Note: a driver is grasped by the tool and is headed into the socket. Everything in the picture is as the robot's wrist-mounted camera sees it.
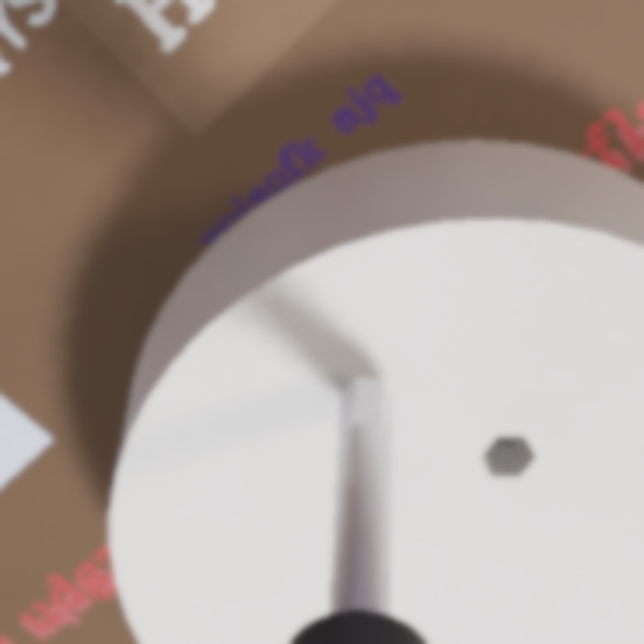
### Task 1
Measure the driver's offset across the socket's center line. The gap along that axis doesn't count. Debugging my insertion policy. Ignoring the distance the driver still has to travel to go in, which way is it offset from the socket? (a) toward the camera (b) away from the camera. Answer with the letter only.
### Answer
a
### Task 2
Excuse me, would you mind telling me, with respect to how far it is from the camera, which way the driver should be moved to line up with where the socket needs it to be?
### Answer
Farther from the camera
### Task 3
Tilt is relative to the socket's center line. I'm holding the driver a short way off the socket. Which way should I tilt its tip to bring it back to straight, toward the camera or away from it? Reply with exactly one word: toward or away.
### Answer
away
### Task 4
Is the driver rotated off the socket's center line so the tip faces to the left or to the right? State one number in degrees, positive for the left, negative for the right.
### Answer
-4
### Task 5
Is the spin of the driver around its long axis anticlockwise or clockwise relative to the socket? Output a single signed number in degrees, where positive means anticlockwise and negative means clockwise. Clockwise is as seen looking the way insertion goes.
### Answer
-3
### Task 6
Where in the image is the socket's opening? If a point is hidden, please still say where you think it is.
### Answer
x=508, y=457
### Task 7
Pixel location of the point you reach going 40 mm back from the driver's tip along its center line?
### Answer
x=359, y=618
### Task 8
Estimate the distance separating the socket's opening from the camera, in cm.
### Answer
18.8 cm
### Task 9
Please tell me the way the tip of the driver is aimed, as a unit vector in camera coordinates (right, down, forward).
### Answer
[0.09, -0.70, 0.71]
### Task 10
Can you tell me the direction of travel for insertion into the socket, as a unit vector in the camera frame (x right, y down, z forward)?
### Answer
[0.03, -0.63, 0.77]
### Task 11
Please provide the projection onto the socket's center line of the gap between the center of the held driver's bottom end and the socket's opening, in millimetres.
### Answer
2.7 mm
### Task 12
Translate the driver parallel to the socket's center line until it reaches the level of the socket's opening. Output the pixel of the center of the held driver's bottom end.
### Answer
x=365, y=385
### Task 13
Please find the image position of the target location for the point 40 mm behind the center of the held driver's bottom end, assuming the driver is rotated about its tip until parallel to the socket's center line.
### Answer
x=382, y=592
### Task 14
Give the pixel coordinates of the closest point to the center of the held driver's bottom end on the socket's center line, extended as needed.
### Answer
x=510, y=468
